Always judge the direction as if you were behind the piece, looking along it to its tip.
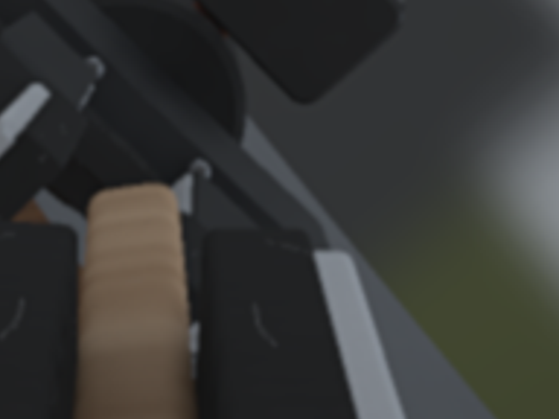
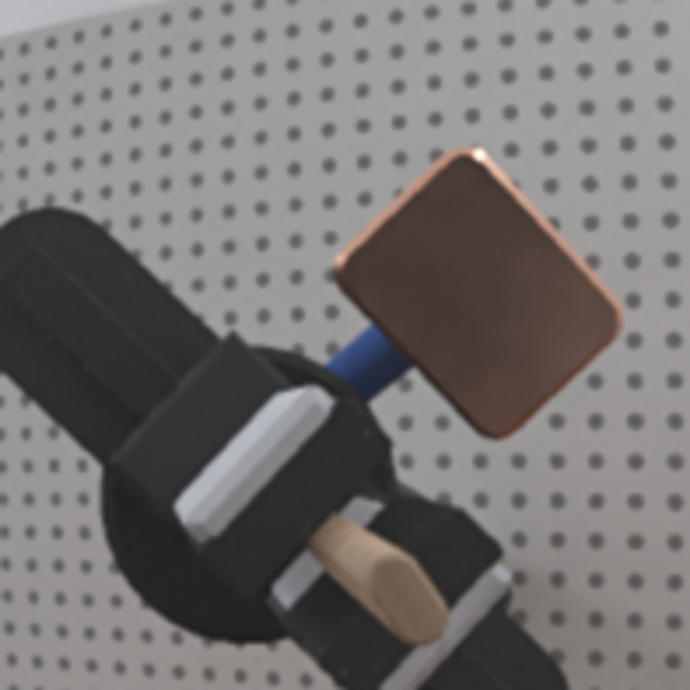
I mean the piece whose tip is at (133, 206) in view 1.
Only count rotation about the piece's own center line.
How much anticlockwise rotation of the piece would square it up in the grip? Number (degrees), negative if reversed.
-11

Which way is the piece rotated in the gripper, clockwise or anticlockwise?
anticlockwise

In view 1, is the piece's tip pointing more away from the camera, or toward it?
away
